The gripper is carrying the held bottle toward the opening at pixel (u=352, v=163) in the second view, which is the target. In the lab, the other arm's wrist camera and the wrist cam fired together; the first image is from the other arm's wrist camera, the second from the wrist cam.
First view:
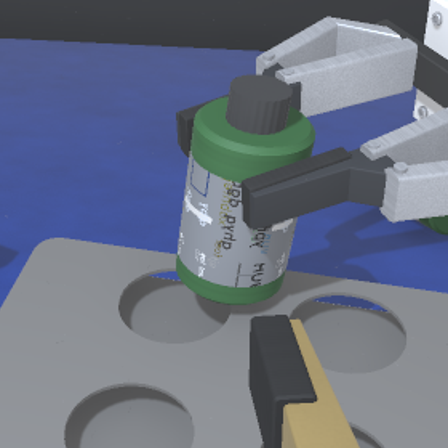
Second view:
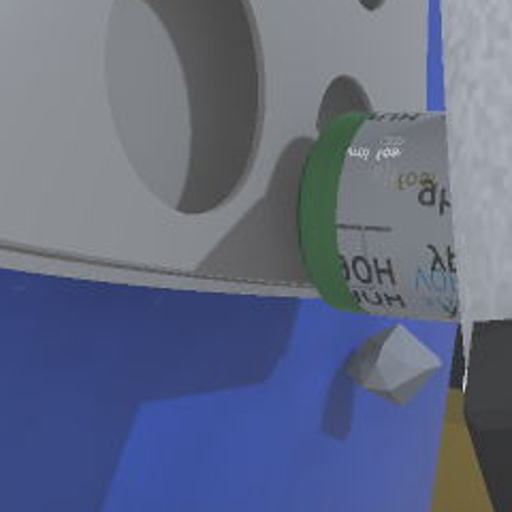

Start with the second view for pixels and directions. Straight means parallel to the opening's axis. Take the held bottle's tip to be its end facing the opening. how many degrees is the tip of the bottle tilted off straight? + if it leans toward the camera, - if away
-6.0°
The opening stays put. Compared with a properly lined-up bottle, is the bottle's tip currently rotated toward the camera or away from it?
The tip is rotated 6.0° away from the camera.
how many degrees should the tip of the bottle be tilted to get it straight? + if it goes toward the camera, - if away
+6.0°
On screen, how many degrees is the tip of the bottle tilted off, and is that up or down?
3.9°, up
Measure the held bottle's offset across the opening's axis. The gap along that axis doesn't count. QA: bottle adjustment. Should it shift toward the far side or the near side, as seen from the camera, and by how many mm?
Far side, 20.7 mm
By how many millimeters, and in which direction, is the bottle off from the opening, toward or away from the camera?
20.7 mm toward the camera
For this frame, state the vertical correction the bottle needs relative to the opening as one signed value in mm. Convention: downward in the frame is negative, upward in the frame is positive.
+10.9 mm
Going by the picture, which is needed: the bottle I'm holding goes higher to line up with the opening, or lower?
higher
